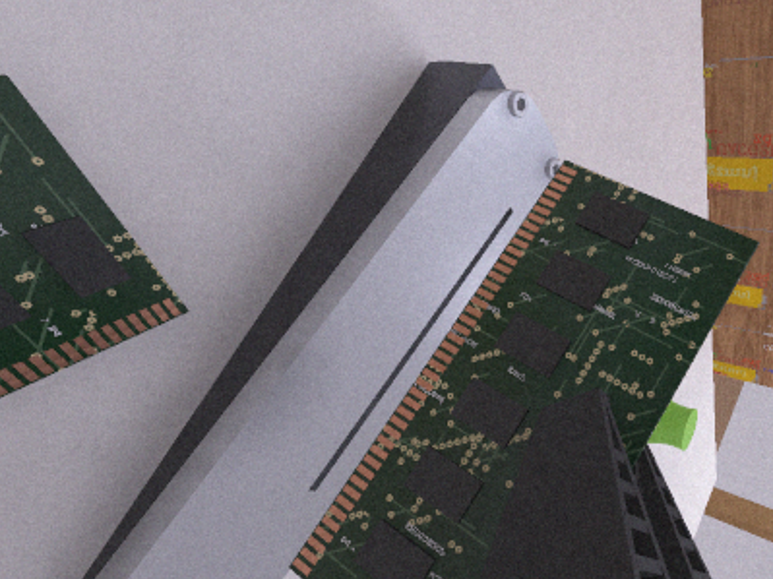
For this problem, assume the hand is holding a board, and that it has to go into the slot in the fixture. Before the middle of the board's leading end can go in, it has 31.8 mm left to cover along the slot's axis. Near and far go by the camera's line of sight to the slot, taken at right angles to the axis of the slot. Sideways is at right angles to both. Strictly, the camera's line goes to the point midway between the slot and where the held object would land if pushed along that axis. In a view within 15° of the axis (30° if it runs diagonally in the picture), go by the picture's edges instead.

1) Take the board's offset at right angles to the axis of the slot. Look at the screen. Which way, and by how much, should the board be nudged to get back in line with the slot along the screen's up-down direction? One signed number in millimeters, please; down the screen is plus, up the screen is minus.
+1.3 mm

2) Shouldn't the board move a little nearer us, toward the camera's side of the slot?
No

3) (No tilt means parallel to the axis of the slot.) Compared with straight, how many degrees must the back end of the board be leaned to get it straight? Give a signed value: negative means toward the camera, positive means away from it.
-15.0°
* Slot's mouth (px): [418, 340]
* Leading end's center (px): [440, 346]
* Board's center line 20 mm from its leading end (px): [527, 398]
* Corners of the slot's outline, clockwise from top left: [506, 211], [509, 216], [320, 484], [313, 483]
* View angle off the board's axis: 58.4 deg
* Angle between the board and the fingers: 52.9 deg
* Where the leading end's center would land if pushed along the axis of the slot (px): [351, 294]
